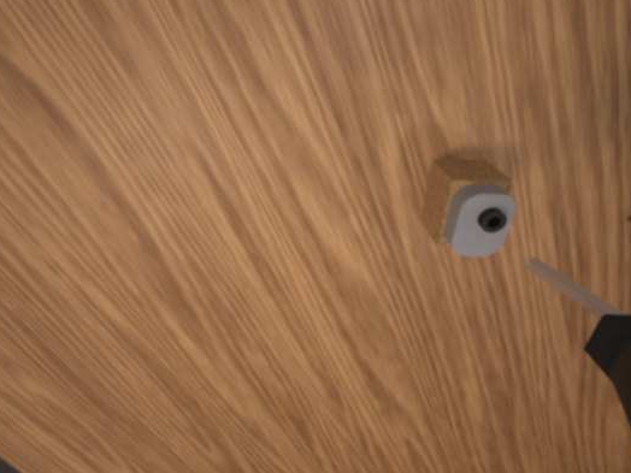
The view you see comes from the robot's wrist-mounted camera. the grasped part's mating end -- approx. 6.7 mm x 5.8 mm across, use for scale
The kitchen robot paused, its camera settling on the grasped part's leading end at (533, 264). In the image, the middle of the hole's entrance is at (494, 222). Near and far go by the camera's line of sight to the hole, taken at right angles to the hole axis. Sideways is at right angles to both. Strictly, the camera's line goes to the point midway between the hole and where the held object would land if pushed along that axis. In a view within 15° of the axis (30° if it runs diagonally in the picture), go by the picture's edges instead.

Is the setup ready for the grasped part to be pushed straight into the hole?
No. Tilt the grasped part's back end 11 degrees to the left, pivoting on its leading end. Move the grasped part 0.9 mm nearer to the camera. Then slide it straight in.

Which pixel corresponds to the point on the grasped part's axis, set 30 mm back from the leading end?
(594, 304)

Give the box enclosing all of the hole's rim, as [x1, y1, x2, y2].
[487, 216, 501, 228]

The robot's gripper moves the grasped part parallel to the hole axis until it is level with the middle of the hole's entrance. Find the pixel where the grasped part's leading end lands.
(494, 223)

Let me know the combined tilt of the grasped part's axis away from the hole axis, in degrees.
11 degrees
